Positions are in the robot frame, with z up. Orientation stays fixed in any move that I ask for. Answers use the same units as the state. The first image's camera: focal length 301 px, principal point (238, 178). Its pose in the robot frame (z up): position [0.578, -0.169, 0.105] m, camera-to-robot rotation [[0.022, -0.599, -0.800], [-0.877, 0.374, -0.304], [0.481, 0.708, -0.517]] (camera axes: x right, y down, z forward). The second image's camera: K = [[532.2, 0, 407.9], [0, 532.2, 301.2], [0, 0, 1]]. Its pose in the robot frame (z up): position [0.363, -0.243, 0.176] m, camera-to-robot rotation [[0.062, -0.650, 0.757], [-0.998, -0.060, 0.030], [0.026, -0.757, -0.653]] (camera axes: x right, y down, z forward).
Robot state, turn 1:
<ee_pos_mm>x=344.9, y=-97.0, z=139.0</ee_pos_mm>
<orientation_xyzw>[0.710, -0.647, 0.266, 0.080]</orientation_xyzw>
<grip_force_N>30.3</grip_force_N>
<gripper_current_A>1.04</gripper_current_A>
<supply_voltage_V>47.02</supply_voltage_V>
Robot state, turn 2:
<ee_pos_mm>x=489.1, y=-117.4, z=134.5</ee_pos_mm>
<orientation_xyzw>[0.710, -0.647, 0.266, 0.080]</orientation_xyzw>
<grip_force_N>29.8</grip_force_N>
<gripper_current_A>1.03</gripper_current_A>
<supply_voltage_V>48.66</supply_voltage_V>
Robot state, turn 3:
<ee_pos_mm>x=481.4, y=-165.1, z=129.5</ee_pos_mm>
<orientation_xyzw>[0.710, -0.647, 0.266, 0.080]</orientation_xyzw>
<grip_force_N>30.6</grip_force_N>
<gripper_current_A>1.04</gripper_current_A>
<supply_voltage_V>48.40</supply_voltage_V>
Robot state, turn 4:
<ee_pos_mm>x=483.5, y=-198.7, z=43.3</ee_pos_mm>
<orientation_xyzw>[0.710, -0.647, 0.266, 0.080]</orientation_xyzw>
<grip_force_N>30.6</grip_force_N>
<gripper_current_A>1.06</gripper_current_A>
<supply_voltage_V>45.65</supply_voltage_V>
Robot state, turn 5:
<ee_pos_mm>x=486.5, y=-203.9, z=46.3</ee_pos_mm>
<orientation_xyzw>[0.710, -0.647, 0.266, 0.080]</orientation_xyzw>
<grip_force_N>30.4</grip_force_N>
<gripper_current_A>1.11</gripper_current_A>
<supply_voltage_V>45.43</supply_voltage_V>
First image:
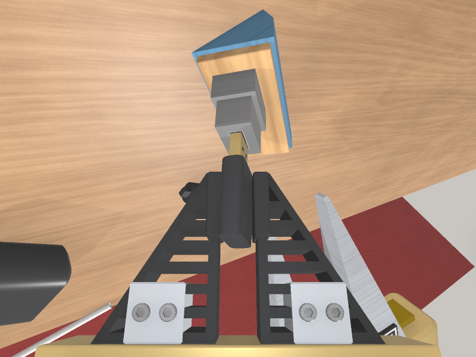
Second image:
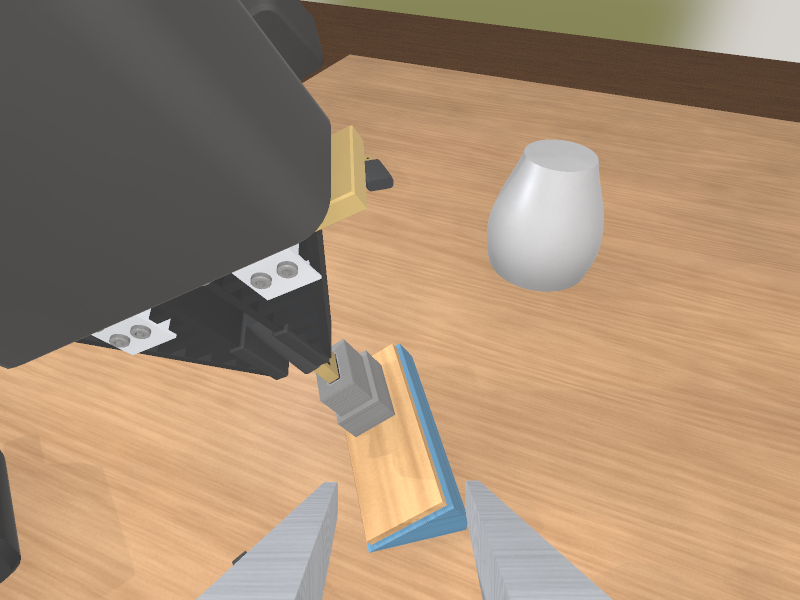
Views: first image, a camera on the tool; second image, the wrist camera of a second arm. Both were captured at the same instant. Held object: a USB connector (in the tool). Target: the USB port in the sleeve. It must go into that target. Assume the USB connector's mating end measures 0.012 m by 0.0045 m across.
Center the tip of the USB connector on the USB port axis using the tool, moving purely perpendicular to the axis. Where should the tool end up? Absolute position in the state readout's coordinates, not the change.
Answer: x=486.5, y=-203.9, z=46.3
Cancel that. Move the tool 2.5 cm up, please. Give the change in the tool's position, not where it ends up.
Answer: x=0.0, y=0.0, z=25.0
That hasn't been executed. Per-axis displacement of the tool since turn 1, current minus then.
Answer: x=141.6, y=-106.9, z=-92.7
